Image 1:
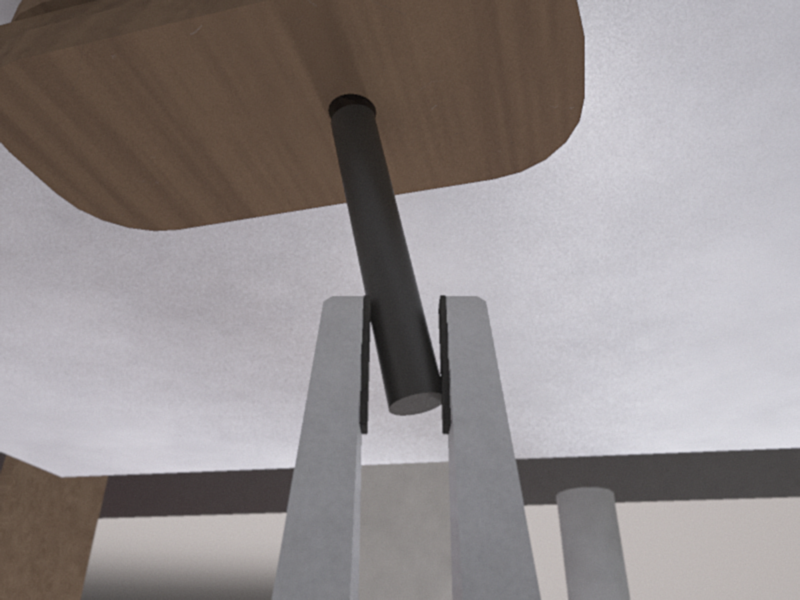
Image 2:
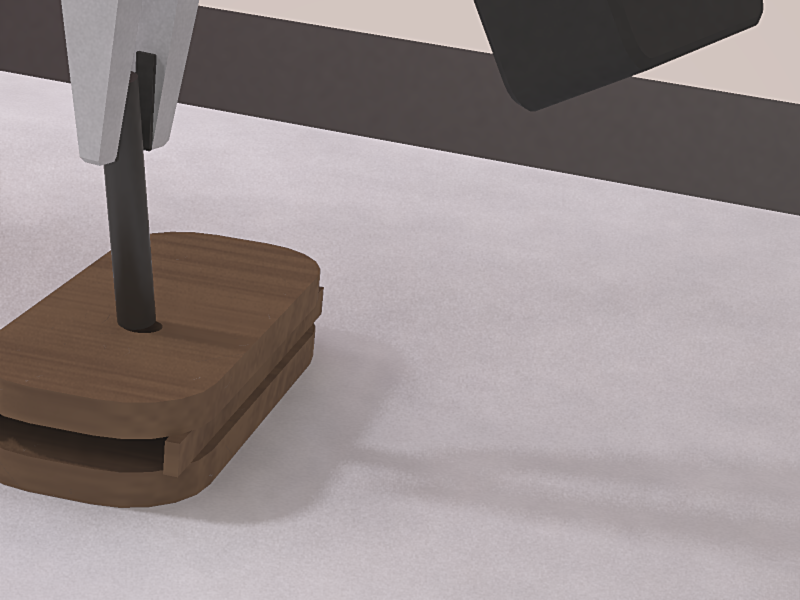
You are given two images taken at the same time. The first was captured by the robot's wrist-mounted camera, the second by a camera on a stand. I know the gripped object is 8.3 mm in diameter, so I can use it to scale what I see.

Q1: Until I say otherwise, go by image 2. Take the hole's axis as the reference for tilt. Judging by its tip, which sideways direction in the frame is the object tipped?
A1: Right
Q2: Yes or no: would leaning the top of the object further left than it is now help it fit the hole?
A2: no
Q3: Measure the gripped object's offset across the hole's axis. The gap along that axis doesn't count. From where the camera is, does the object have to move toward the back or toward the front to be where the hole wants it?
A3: front
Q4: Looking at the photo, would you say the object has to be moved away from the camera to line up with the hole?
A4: No
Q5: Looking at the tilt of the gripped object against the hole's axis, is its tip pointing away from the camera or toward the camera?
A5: away
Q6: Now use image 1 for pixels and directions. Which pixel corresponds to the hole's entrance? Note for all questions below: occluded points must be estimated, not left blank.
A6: (352, 112)
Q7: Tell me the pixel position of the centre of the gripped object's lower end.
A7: (353, 121)
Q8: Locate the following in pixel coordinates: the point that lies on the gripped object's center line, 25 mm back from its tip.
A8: (377, 231)
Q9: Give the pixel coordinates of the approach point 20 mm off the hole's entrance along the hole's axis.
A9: (347, 199)
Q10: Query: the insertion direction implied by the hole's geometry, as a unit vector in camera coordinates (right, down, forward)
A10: [0.00, -0.87, 0.49]
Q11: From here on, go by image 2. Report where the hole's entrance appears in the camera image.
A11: (141, 325)
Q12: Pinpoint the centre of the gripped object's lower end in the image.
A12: (136, 320)
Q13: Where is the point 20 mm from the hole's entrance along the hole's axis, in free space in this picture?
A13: (146, 236)
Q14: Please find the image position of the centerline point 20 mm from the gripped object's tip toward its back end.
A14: (129, 236)
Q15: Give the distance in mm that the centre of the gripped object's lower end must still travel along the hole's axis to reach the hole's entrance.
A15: 1.0 mm
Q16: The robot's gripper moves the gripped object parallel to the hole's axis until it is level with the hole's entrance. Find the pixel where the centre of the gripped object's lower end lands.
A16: (136, 324)
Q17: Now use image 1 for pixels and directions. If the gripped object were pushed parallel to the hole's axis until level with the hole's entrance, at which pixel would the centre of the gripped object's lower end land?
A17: (353, 117)
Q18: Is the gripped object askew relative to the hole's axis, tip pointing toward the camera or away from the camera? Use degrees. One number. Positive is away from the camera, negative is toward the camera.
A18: +1.2
